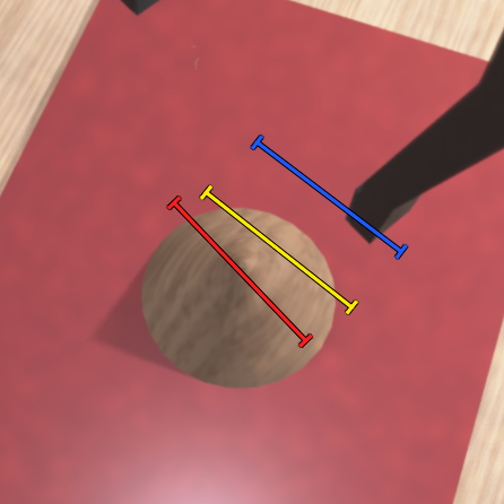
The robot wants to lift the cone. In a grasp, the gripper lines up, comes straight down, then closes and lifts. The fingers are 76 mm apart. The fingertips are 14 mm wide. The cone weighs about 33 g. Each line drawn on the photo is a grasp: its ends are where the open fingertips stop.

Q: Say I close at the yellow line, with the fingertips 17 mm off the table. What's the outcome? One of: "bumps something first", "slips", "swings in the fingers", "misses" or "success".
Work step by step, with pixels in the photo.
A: Open fingertips: (206, 192) and (351, 307)
Way in: clear.
The fingers overlap it by 5 mm from their tips.
They meet a corner or a slope.
That's too steep for friction to hold.
Answer: slips
